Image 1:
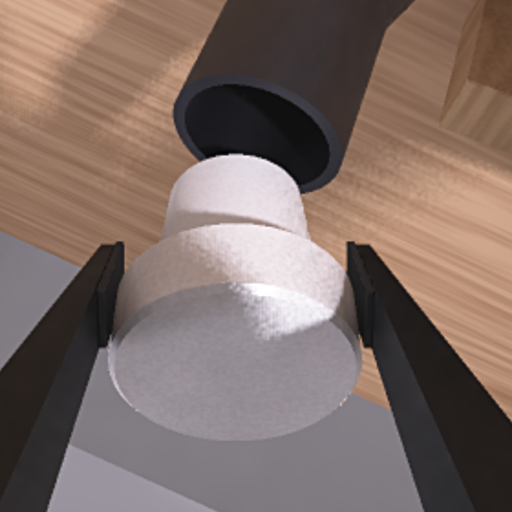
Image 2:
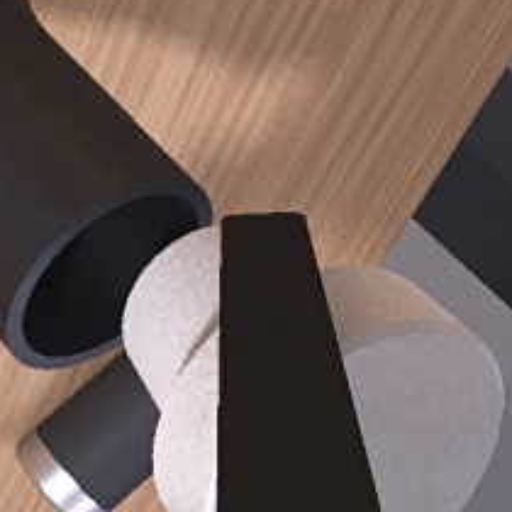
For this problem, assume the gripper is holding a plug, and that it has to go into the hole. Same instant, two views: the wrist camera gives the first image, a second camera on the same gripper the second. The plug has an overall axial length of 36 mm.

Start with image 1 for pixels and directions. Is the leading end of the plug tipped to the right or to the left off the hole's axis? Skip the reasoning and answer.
left
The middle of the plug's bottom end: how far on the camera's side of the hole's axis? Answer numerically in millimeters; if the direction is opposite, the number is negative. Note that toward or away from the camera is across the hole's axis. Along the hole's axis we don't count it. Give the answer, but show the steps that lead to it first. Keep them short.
Image 1: leading end at [235, 205], hole at [255, 138]
Image 2: leading end at [207, 307], hole at [114, 278]
Let g be the gap along the axis, d the offset away from image 1's camera, and s the offset to the right in image 1
s ≈ 1.2 mm
In image 1 it looks 12.6 mm out along the axis: 0.8 g + 0.6 d = 12.6
In image 2 it looks 6.6 mm across the axis (right is positive): 0.73 d + 0.69 s = 6.6
Solving: g = 9.8 mm, d = 7.9 mm
Answer: -7.9
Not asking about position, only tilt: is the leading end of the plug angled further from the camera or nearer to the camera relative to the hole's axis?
further
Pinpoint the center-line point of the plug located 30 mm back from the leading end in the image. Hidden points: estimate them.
[235, 338]
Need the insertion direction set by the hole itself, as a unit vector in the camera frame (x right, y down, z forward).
[0.32, -0.73, 0.60]
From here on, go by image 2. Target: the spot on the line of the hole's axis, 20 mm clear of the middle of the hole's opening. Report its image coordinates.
[209, 386]
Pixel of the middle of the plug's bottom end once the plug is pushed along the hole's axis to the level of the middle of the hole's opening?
[162, 258]
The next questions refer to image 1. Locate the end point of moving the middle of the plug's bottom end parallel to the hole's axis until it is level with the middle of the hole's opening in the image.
[252, 164]
